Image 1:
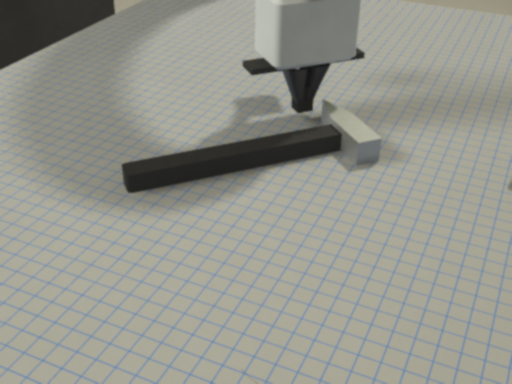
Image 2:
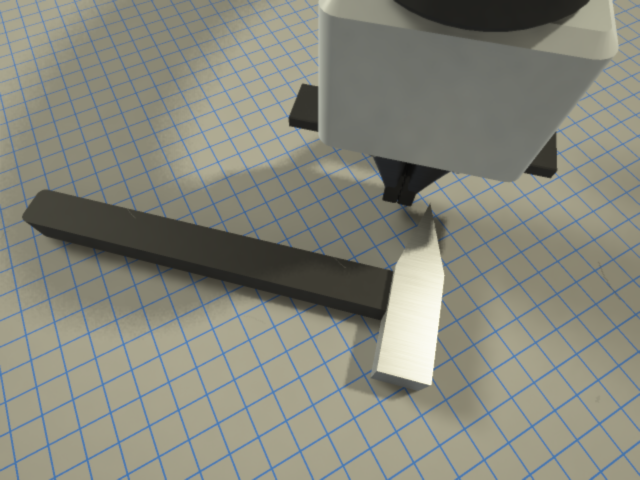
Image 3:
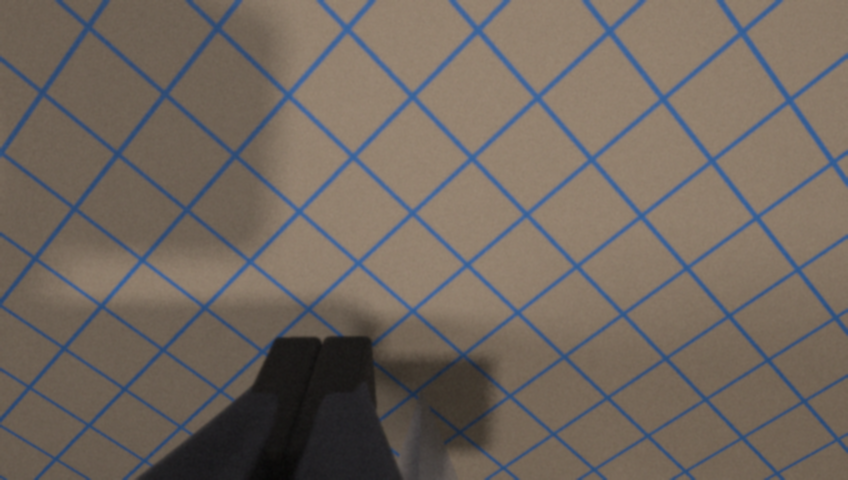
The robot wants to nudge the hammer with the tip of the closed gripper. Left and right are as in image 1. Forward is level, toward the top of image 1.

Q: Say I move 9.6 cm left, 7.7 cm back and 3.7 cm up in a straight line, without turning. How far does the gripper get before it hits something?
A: All the way
